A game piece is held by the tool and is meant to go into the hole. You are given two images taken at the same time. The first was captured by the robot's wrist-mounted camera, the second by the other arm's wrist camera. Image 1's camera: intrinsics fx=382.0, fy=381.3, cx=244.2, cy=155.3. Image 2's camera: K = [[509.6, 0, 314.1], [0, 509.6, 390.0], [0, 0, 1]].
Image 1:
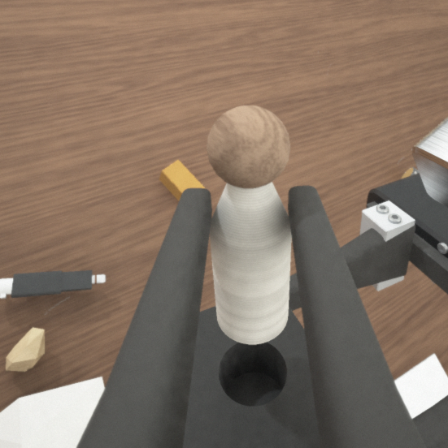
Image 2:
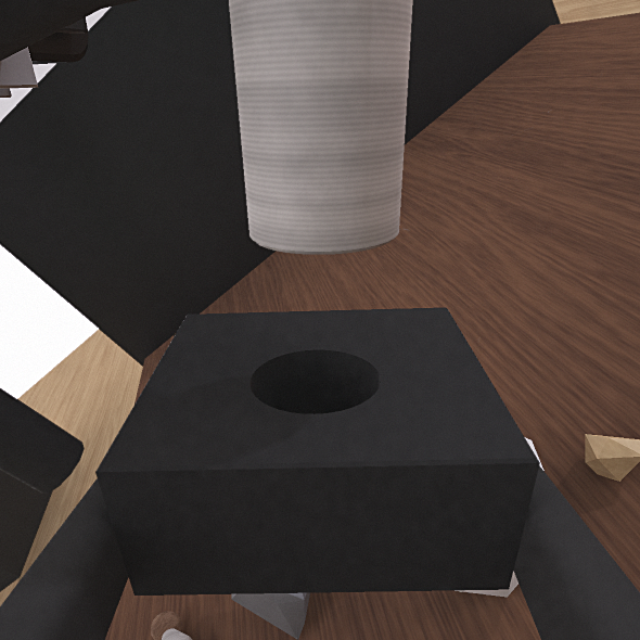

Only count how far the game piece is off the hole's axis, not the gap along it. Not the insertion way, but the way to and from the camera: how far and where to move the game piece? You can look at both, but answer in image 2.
1 mm farther from the camera
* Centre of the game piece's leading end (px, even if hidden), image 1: (252,313)
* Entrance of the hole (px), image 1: (252,370)
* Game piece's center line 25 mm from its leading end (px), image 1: (250,248)
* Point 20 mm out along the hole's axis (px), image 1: (251,329)
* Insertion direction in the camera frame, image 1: [0.03, 0.88, 0.48]
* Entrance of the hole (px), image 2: (315,378)
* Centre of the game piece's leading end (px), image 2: (324,234)
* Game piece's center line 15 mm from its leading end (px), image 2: (322,113)
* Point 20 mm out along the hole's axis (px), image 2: (311,259)
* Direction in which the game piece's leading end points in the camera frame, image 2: [0.03, 0.86, 0.51]
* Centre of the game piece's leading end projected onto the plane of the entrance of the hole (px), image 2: (327,382)
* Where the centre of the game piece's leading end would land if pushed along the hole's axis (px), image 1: (254,363)
